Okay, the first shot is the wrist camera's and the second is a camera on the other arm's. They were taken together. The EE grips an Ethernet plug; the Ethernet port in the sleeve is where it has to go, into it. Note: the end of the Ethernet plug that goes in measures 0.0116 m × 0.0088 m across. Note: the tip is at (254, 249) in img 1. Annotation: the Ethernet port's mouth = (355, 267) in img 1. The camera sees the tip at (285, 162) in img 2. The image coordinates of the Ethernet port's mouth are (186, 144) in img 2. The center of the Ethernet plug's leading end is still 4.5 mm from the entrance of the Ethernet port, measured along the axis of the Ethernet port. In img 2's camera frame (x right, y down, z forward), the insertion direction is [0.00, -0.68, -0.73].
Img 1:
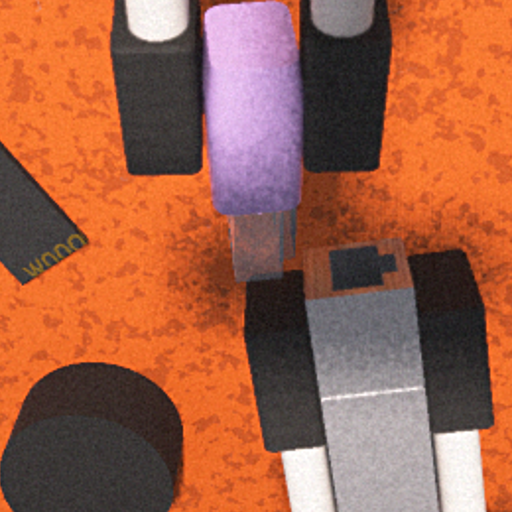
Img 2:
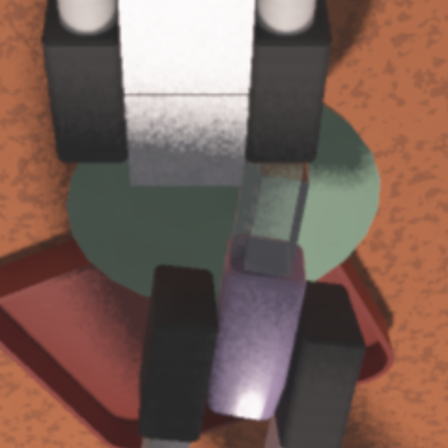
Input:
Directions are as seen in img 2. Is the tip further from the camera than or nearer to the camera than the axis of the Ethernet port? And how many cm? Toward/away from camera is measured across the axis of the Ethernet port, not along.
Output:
0.17 cm further
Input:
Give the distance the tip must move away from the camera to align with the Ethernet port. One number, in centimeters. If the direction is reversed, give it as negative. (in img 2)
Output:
-0.17
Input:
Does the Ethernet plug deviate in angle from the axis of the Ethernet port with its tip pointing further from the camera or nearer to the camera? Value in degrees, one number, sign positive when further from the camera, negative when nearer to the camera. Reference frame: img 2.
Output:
24
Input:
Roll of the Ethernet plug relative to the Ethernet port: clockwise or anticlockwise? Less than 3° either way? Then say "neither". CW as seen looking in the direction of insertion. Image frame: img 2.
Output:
Anticlockwise
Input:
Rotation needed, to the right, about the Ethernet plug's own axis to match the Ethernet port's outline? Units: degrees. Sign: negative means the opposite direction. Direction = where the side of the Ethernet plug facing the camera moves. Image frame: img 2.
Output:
6
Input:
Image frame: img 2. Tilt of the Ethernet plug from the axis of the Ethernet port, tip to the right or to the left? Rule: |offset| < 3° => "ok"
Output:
Right
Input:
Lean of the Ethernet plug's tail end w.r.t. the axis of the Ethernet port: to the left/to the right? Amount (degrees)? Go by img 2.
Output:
6° left
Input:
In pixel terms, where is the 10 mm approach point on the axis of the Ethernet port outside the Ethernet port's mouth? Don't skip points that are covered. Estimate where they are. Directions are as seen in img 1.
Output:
(346, 204)
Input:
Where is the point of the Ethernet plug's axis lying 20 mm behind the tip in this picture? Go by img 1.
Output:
(252, 150)
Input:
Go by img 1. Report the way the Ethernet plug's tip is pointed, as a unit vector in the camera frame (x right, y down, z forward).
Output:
[0.02, 0.69, 0.73]
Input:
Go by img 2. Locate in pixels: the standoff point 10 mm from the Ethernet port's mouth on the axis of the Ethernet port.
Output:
(186, 192)
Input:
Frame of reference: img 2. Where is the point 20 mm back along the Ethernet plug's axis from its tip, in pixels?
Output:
(261, 286)
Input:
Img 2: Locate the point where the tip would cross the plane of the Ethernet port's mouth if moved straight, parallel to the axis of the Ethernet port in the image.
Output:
(287, 140)
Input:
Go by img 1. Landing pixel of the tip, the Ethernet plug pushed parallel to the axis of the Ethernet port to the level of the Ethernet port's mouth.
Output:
(259, 277)
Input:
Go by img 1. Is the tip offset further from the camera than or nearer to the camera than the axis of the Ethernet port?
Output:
Further
